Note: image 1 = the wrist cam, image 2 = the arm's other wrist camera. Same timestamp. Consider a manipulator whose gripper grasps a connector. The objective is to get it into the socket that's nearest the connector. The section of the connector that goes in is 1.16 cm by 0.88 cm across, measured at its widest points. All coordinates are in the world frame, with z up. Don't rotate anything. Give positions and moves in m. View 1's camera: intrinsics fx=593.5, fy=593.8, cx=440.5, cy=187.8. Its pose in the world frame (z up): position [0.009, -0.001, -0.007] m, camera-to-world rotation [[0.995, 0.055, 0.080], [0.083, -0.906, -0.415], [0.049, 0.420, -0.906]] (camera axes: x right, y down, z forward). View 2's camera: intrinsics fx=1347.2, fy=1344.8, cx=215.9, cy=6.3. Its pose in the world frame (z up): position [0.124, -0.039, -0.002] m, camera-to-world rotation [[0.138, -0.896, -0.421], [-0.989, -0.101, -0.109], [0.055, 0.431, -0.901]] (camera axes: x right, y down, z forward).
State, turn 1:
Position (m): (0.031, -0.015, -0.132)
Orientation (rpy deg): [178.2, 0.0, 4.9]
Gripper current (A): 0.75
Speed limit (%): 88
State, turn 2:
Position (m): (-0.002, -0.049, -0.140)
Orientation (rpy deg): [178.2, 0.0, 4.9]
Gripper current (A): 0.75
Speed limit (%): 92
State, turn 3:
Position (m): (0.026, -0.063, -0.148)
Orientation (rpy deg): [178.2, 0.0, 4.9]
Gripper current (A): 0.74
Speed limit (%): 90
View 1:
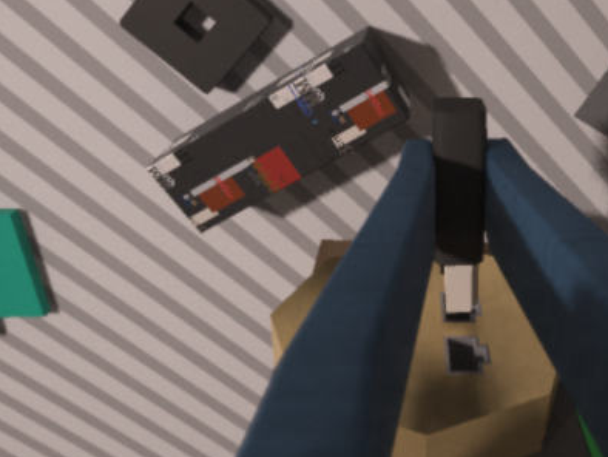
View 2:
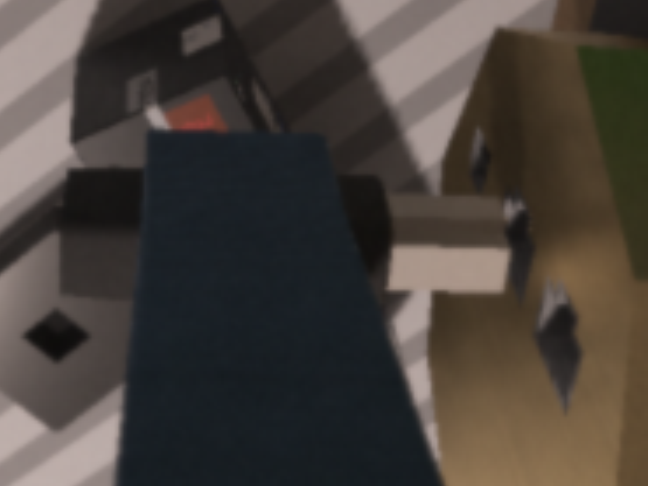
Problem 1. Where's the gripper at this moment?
(0.026, -0.063, -0.148)
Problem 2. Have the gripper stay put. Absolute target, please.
(0.026, -0.063, -0.148)
